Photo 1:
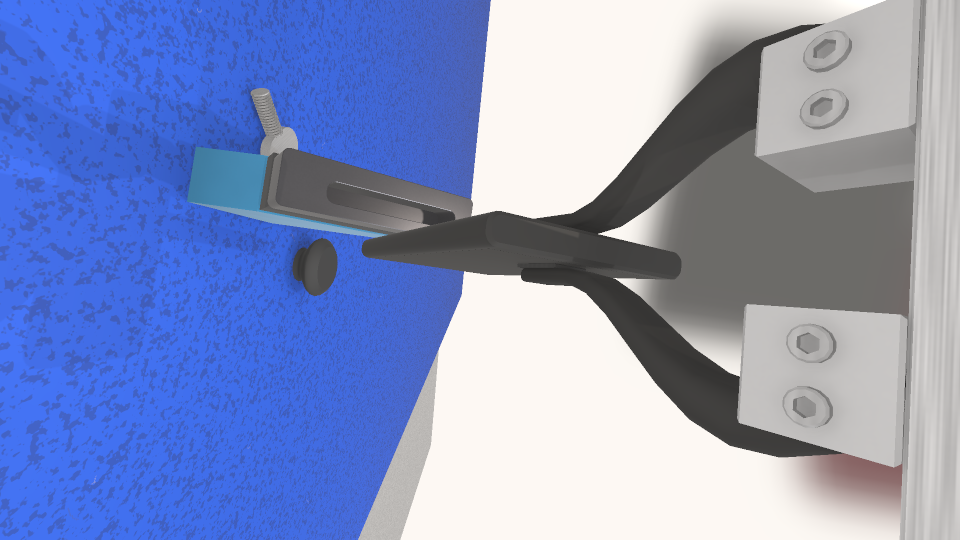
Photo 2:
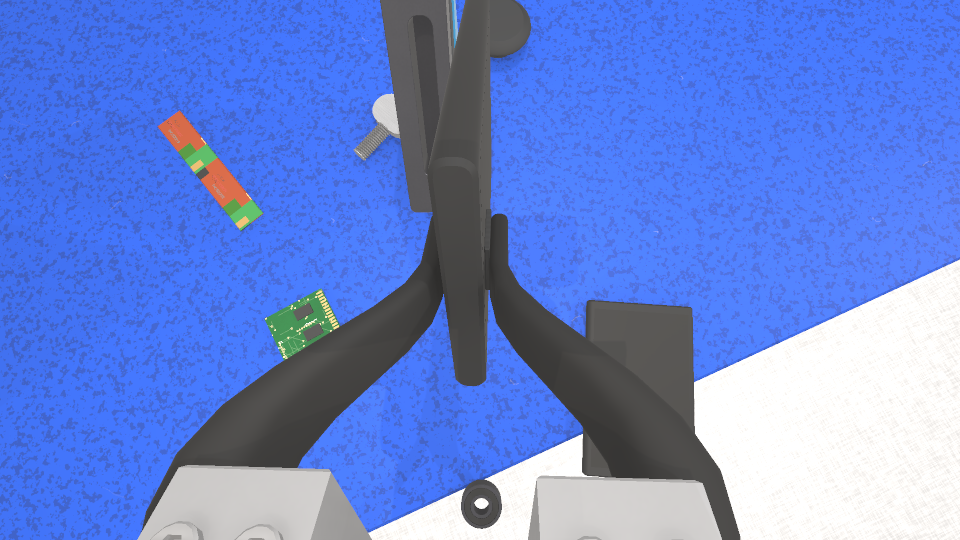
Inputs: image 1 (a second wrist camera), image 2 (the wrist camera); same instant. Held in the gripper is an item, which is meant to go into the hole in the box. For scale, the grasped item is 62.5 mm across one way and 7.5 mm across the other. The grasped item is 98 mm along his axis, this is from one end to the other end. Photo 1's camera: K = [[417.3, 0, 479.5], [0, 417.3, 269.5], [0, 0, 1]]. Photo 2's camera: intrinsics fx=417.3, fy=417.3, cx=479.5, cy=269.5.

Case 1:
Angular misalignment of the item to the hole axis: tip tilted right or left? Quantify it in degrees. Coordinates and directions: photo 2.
2° right

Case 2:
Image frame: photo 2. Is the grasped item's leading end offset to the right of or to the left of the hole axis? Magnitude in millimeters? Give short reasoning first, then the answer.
Tip at (480, 93), hole at (427, 105)
Gap along the axis ≈ 21.4 mm
Pushed straight in, it lands at (479, 76)
Its miss has a component of 47.9 px right
Scale that way ≈ 2.49 px/mm
Offset = 47.9 / 2.49 = 19.2 mm
Answer: 19.2 mm right

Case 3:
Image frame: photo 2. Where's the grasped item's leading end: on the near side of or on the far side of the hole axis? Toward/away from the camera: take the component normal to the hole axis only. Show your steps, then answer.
Photo 2: tip at (480, 93), hole at (427, 105)
Photo 1: tip at (432, 258), hole at (397, 207)
Let g be the gap along the axis, d the offset away from photo 2's camera, and s the offset to the right in photo 2
s ≈ 19.2 mm
In photo 2 it looks -9.5 mm out along the axis: 0.32 g + 0.93 d - 0.15 s = -9.5
In photo 1 it looks 11.6 mm out along the axis: 0.42 g - 0.79 d - 0.45 s = 11.6
Solving: g = 21.1 mm, d = -14.4 mm
Answer: Near side

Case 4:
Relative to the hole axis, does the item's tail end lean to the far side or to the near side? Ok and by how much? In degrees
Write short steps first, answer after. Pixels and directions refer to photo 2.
Tip at (480, 93)
50 mm back along its center line: (474, 169)
If it were straight, that would be at (483, 151)
The difference has a component of 19.5 px to the far side
At about 3.52 px/mm, that's 19.5 / 3.52 = 5.5 mm
Its tail end leans asin(5.5 / 50) = 6° that way, so its tip points to the near side
Answer: 6° to the far side
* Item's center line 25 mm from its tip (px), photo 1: (458, 257)
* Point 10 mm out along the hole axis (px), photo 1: (406, 206)
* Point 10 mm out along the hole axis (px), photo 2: (425, 114)
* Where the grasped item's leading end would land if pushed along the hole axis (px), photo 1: (410, 256)
